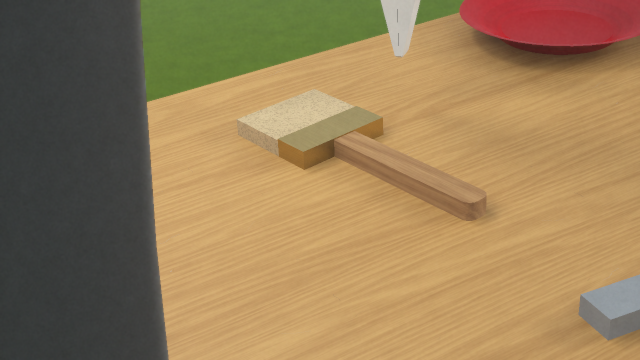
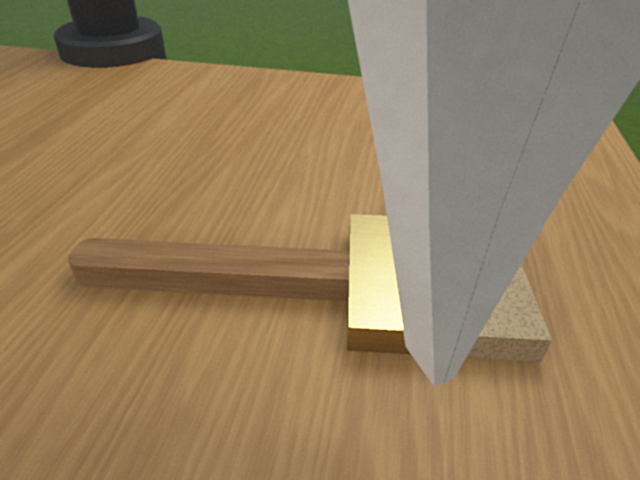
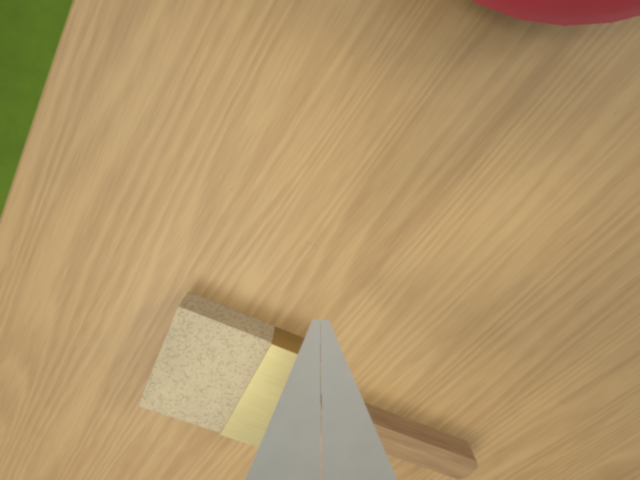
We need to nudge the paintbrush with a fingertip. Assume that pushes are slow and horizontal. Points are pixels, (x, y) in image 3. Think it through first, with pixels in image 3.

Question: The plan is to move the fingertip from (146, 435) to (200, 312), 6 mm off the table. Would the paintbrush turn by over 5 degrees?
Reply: Center of mass: (285, 396)
Looking along the push, its line passes 58 mm left of the center of mass.
Pushing on the left turns it clockwise.
Answer: Yes
